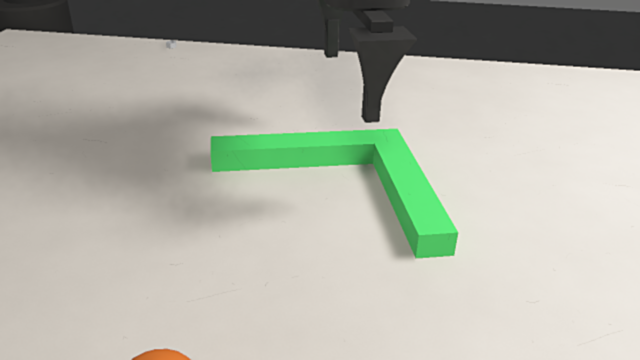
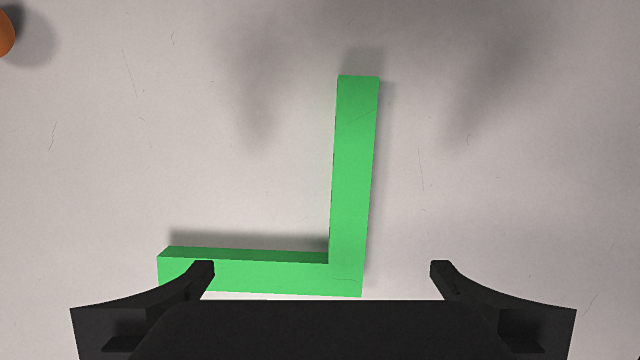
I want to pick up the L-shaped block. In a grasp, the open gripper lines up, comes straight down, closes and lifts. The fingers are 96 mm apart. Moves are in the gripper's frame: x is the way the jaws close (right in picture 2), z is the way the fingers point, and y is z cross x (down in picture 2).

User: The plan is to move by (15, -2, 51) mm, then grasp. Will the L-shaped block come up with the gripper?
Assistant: Yes.

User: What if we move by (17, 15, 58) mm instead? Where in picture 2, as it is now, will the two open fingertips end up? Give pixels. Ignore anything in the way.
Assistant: (273, 245) and (424, 246)

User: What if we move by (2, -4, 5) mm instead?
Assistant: (221, 254) and (430, 255)

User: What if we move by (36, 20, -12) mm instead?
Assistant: (294, 325) and (521, 326)

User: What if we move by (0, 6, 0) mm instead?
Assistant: (215, 280) and (428, 281)

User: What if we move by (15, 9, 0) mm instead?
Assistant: (250, 285) and (462, 285)

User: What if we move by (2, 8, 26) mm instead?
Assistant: (235, 259) and (415, 259)
